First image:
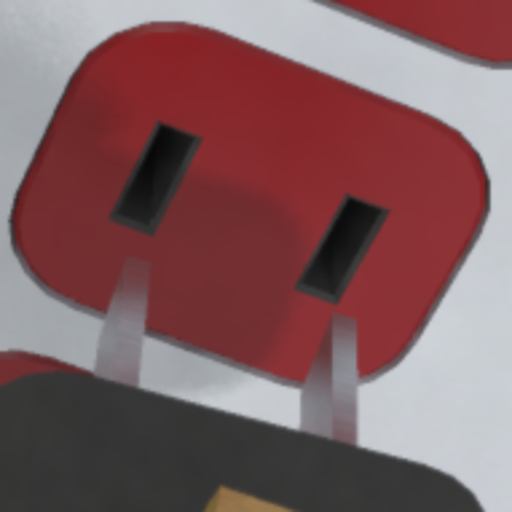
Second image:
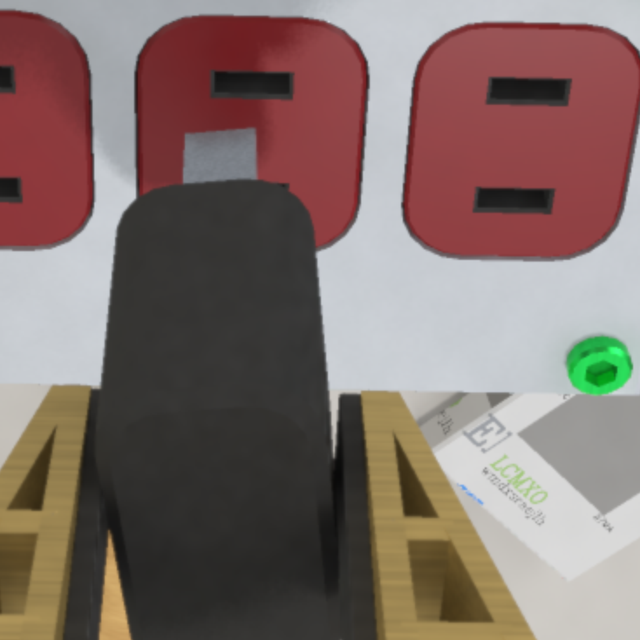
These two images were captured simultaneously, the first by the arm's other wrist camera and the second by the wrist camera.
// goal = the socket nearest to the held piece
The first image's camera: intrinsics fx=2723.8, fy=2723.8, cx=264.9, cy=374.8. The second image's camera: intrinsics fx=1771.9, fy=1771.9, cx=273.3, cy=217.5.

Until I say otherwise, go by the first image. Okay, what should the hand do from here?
Turn the held piece 7 degrees clockwise, as seen from its rear end. Move the held piece 1 mm right and 2 mm to the near side. Then slide it straight in.

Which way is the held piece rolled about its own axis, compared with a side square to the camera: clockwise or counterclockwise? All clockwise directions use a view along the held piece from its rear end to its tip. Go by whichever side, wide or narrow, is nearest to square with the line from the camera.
Clockwise

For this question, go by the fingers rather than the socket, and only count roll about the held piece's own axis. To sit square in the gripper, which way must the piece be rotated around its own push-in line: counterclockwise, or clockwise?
It must be rotated clockwise, by 7 degrees.

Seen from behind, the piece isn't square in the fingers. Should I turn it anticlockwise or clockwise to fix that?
clockwise
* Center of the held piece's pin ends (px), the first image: (227, 325)
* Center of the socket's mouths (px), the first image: (249, 215)
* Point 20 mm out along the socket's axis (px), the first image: (247, 406)
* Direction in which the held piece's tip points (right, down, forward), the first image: [0.02, -0.57, 0.82]
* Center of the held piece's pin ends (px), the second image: (228, 194)
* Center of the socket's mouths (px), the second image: (250, 141)
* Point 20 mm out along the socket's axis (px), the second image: (249, 266)
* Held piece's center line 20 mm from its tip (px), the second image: (226, 327)
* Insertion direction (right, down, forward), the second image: [-0.01, -0.58, 0.81]
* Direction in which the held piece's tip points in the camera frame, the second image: [-0.02, -0.56, 0.83]
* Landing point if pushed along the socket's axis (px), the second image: (229, 136)
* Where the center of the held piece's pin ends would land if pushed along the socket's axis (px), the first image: (228, 237)
